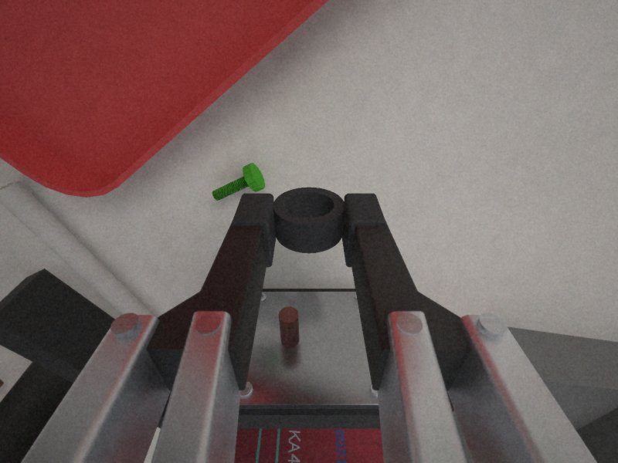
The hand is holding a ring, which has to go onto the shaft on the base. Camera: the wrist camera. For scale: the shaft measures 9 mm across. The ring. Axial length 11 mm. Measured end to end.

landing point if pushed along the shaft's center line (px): (309, 319)

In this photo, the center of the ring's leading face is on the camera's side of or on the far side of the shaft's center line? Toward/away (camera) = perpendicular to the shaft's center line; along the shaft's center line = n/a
camera's side

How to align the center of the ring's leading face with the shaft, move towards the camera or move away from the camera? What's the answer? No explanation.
away
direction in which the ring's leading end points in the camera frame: [0.00, 0.81, 0.59]
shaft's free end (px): (288, 314)
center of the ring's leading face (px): (309, 232)
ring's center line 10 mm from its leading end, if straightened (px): (309, 207)
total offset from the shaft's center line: 0.010 m
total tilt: 0°
